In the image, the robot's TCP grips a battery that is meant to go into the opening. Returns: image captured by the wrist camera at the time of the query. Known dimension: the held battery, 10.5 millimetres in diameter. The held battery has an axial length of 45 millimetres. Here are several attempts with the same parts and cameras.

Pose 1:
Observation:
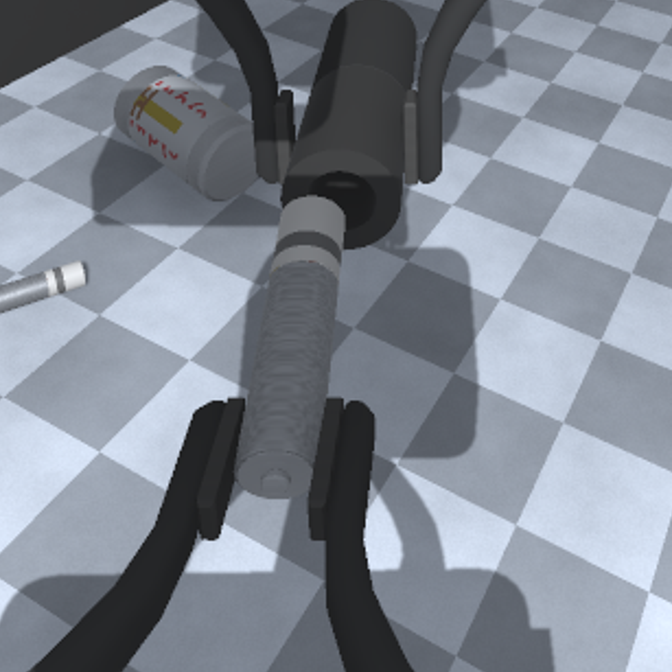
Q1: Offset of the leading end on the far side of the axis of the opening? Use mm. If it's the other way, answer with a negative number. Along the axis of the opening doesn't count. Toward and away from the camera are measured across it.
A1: 2.9

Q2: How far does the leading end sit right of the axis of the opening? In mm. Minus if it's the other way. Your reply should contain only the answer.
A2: -3.9

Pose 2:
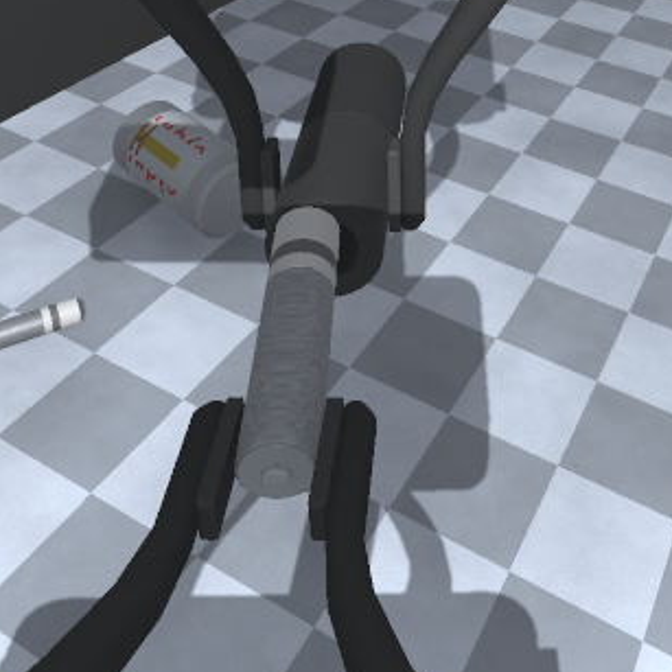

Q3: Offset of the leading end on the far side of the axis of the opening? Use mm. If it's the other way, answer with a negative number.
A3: -3.4

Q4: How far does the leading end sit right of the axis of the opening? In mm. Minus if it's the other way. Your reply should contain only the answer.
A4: -3.3

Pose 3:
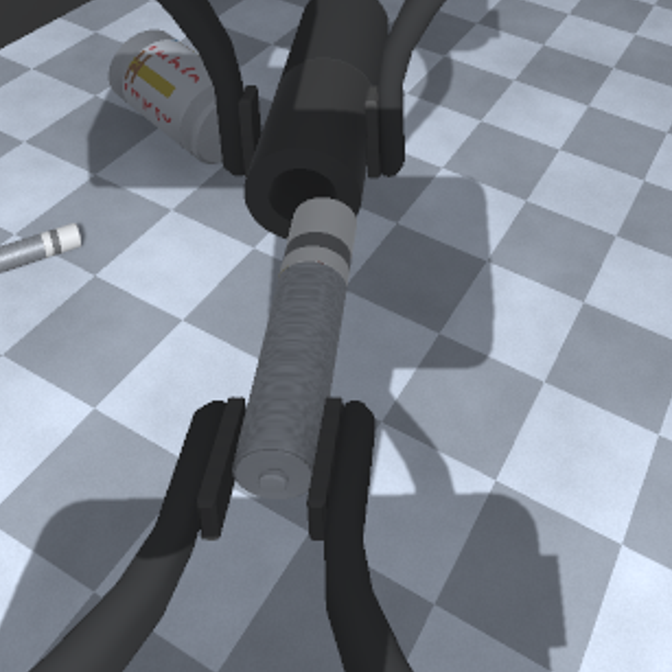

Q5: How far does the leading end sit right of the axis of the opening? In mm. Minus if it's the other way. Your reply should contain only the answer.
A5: 4.6

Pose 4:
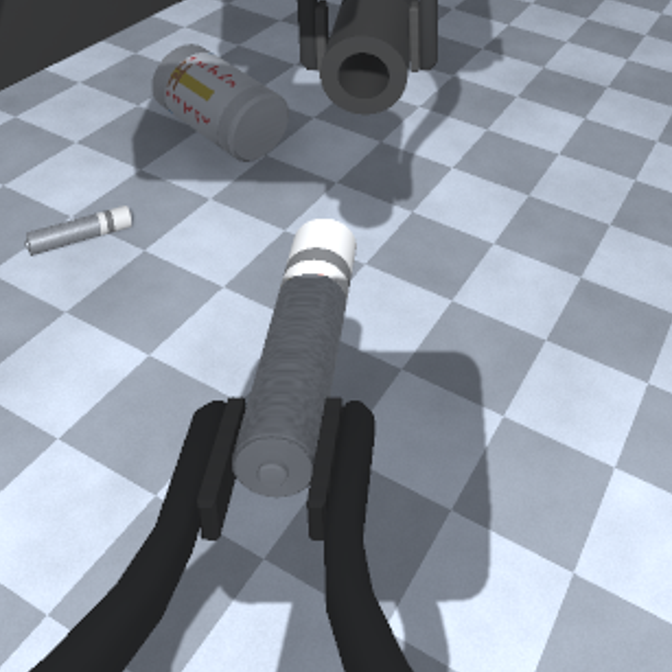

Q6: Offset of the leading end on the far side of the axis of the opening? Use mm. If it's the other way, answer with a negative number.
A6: 0.0

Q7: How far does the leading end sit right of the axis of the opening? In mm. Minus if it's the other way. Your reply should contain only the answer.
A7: 0.0

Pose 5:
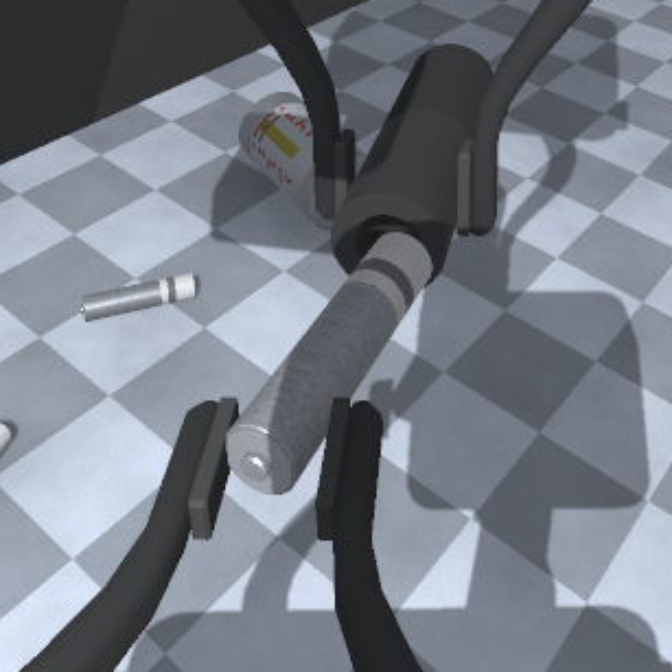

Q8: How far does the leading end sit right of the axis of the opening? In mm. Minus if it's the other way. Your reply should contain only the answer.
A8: 3.3

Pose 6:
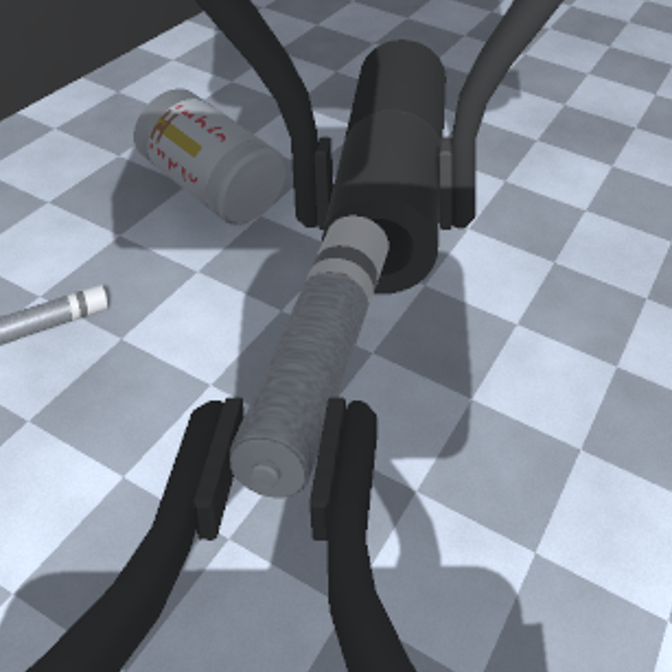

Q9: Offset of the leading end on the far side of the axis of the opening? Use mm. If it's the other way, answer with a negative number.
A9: -3.3

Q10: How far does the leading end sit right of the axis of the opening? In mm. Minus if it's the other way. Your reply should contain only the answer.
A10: -3.8

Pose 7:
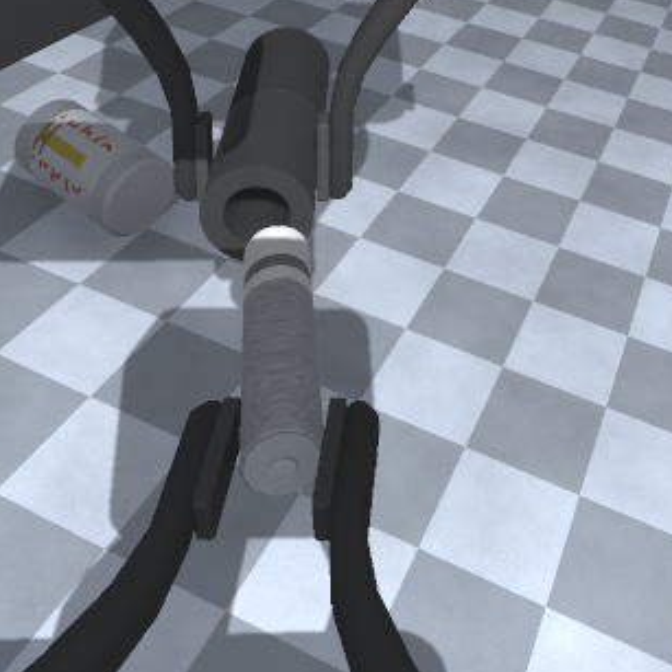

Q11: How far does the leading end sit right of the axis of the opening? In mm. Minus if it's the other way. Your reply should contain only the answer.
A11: 4.4

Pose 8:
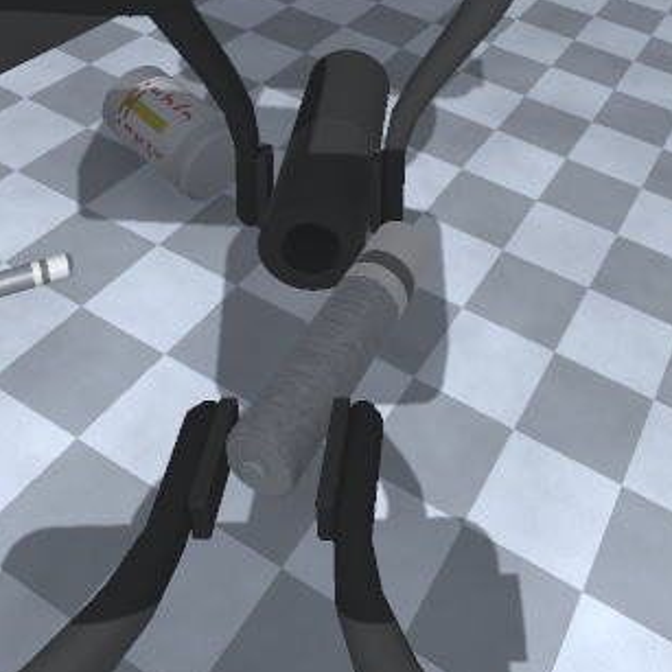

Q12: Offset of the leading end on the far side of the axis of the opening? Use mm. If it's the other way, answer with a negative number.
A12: -18.2

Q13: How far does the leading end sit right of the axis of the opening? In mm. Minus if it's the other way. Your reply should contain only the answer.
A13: 16.2
